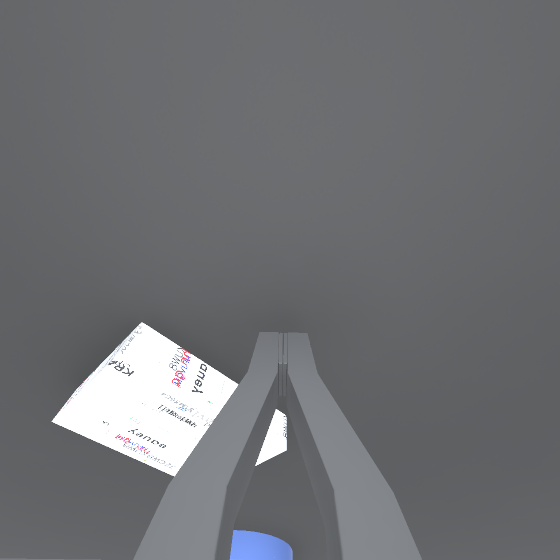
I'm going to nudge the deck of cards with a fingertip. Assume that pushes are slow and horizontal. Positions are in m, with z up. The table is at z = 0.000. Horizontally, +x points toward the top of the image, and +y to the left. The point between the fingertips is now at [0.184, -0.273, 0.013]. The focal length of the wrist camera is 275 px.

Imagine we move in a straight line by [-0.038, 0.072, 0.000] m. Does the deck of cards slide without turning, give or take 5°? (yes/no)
no

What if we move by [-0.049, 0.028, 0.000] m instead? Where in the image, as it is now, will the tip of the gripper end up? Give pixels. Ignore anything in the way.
[222, 424]

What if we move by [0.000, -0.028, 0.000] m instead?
[358, 350]
